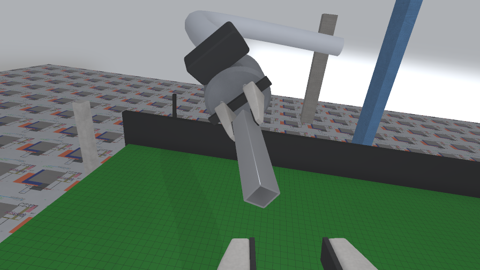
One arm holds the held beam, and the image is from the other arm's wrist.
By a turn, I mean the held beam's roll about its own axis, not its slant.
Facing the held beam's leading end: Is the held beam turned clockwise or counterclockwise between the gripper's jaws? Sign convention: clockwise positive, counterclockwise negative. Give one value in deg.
-18

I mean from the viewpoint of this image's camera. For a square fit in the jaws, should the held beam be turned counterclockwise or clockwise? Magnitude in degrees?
clockwise, 18°

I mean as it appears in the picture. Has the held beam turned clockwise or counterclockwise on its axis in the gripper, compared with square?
counterclockwise
